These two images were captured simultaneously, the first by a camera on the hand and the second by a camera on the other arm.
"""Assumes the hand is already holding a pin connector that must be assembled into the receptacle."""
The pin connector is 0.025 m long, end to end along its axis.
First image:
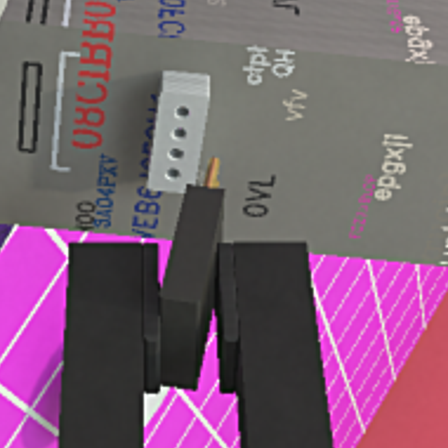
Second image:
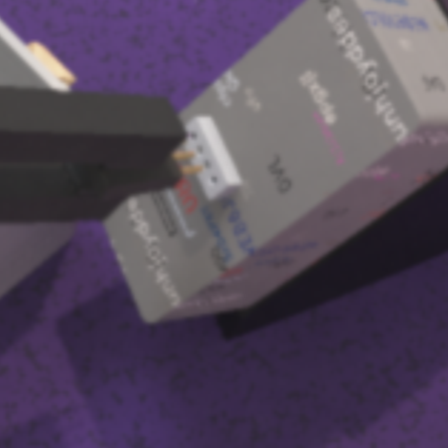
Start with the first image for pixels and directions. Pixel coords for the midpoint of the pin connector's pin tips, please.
[213, 193]
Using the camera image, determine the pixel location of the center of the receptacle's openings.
[177, 144]
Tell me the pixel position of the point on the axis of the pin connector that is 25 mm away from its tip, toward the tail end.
[178, 345]
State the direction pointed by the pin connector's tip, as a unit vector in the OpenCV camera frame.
[0.19, -0.61, 0.77]
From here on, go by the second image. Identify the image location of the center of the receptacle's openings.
[202, 158]
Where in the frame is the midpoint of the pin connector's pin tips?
[189, 147]
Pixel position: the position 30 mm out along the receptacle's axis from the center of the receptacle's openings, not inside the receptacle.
[97, 161]
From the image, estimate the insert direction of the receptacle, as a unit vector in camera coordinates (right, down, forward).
[0.77, 0.07, 0.64]
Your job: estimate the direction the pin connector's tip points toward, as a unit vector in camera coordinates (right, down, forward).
[0.84, -0.04, 0.54]
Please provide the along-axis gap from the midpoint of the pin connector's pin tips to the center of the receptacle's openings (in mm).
8.5 mm
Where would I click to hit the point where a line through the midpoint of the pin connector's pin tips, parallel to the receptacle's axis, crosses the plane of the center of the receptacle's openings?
[217, 146]
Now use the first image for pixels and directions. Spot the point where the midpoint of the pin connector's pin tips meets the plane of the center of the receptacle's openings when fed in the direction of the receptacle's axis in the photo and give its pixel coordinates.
[212, 148]
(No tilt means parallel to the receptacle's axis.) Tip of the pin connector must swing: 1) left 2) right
1
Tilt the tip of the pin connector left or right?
Left
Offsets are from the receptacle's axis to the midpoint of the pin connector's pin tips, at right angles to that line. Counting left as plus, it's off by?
-4.5 mm
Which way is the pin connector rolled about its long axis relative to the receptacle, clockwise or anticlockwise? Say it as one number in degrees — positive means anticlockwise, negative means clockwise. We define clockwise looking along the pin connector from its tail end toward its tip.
6
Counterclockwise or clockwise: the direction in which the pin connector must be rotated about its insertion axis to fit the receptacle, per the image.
clockwise
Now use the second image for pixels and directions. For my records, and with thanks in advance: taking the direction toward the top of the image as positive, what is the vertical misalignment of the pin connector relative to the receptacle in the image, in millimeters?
+2.3 mm
